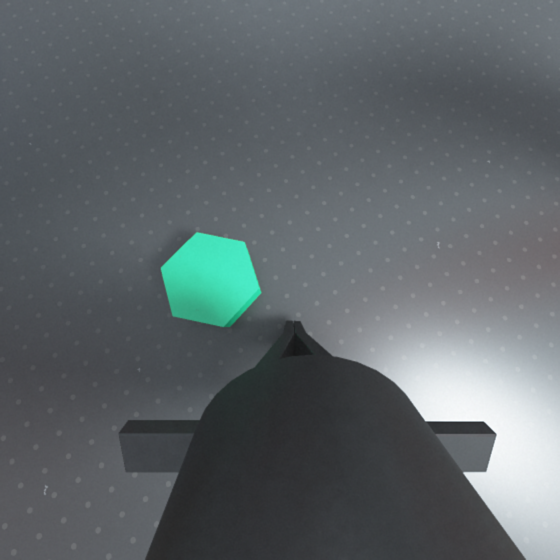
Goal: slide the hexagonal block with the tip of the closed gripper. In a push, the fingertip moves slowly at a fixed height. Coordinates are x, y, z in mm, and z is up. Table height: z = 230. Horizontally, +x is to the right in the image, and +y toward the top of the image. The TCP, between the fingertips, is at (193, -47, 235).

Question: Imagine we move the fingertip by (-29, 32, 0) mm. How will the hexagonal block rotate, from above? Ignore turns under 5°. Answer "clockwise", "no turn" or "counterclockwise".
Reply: counterclockwise

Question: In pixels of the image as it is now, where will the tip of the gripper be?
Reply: (249, 283)

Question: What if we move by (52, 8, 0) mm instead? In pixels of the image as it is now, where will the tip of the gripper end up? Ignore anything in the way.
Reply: (372, 320)
